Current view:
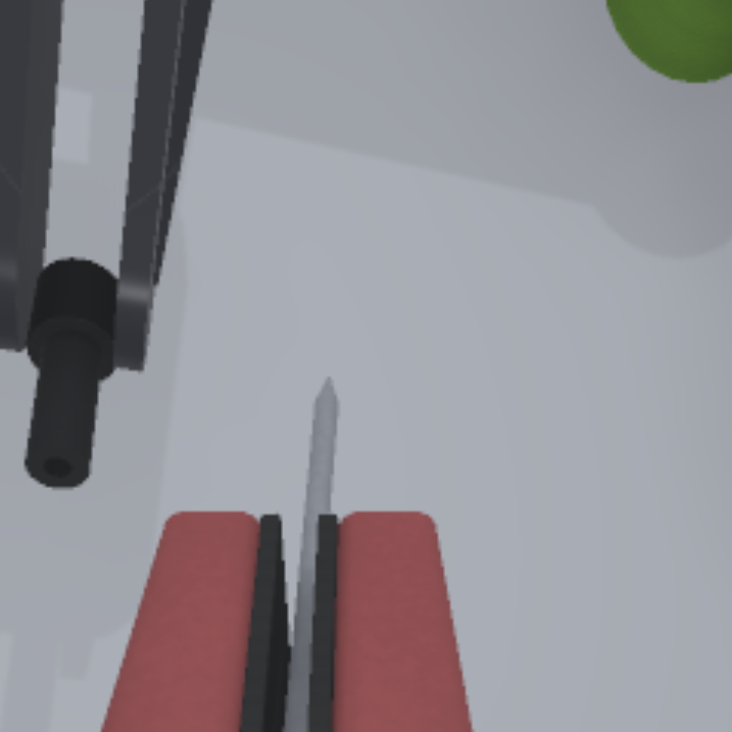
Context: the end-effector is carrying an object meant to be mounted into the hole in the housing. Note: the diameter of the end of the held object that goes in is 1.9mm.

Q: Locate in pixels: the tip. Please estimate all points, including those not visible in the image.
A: (328, 377)
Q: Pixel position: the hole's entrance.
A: (57, 467)
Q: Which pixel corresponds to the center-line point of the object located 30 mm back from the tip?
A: (300, 708)
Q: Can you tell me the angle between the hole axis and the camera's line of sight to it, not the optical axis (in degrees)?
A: 48°
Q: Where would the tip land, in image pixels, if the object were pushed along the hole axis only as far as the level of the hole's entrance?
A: (327, 323)
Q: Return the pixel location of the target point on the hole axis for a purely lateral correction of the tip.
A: (50, 520)
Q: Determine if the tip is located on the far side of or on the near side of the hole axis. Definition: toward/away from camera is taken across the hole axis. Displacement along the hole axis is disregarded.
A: near side
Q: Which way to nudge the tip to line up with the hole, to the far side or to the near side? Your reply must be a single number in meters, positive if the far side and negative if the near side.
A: 0.020
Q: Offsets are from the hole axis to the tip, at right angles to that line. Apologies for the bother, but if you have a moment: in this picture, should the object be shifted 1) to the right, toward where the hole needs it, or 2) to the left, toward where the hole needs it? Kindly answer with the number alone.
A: 2
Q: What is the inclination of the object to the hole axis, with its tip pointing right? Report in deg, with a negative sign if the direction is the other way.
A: 5
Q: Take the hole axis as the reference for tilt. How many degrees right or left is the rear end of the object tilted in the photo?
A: 5° left.
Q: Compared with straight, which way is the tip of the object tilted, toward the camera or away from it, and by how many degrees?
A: Toward the camera, 3°
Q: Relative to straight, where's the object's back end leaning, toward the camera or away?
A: It's leaning away from the camera.
